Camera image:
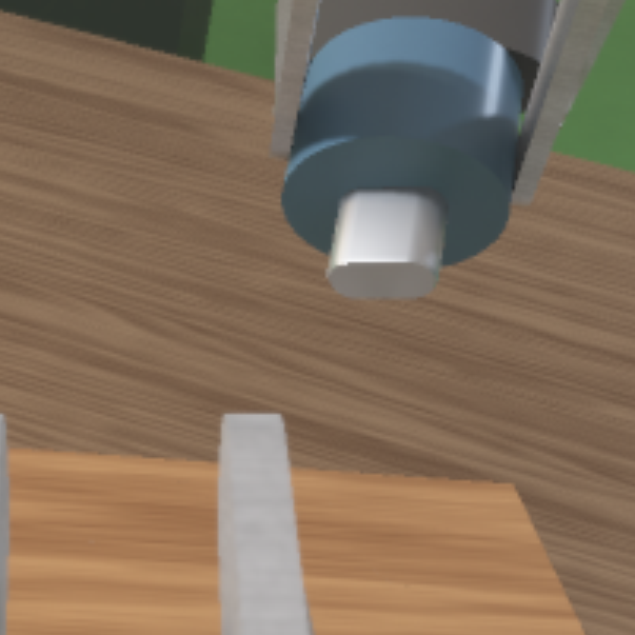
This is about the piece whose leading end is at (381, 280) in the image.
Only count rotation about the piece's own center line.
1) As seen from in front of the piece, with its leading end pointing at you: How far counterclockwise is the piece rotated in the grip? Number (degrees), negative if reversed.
18
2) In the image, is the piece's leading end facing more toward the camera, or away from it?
toward
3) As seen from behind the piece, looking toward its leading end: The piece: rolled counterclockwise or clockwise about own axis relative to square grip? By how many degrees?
18° clockwise
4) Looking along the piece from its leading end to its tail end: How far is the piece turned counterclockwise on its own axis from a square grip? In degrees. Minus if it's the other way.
18
